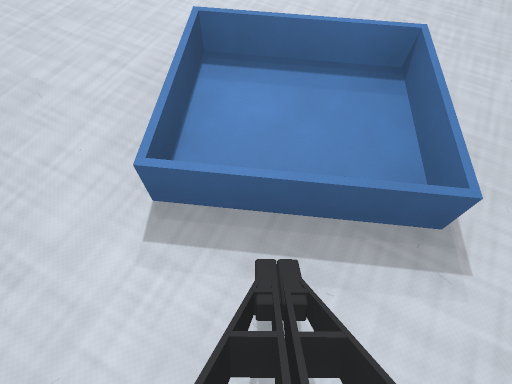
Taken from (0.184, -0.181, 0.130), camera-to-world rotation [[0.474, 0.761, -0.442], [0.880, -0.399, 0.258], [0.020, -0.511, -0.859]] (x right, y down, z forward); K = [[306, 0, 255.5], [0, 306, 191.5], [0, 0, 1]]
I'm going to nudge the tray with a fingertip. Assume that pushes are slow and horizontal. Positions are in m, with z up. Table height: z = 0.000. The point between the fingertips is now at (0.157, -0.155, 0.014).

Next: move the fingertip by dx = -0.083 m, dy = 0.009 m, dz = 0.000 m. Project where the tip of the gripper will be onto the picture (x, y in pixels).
(209, 117)

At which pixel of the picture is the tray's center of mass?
(300, 112)

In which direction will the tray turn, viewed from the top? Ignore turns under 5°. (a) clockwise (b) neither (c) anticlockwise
a

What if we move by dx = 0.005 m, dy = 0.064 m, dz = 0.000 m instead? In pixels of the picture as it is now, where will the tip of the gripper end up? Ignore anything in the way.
(410, 208)

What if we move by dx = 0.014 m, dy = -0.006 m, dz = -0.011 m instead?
(280, 313)

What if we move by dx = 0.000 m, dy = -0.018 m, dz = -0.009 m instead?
(236, 294)
